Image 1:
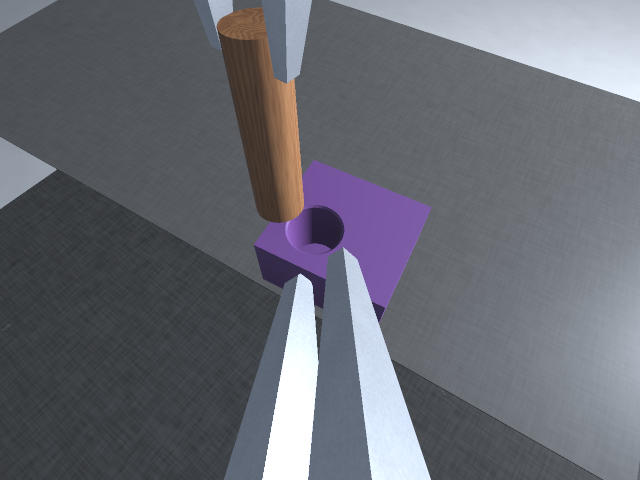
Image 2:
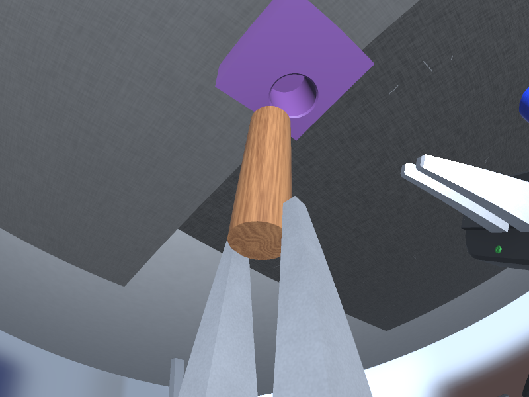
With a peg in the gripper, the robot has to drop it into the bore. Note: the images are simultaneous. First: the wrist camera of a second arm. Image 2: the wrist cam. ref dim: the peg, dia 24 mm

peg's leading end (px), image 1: (280, 204)
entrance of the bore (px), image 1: (314, 228)
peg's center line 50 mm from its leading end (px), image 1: (267, 119)
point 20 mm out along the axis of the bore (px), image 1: (314, 205)
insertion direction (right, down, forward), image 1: [-0.01, 0.51, 0.86]
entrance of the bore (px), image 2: (293, 96)
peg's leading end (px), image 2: (270, 123)
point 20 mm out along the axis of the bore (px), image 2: (299, 112)
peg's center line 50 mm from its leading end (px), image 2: (265, 178)
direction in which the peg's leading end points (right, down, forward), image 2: [0.06, -0.70, 0.71]
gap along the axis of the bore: 0.54 cm
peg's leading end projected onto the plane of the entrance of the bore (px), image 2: (269, 119)
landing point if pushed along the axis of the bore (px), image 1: (281, 210)

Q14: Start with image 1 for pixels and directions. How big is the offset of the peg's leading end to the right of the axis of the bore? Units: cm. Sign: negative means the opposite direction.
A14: -1.65

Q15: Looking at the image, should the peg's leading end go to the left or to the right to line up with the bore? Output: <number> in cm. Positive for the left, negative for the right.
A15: -1.65

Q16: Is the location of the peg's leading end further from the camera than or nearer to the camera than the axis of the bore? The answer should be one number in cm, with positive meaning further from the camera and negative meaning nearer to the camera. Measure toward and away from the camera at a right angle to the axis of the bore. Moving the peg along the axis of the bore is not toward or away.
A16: 1.23

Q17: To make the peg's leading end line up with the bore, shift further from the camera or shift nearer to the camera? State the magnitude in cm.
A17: nearer, 1.23 cm

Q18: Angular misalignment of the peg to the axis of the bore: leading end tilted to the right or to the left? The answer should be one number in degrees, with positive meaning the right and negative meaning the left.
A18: 1

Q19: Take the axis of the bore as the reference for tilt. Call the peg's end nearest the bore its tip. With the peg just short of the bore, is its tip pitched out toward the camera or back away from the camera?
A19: Out toward the camera

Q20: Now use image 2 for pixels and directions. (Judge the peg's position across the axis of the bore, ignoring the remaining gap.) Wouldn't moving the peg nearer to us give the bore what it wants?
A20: Yes

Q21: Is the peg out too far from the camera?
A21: Yes
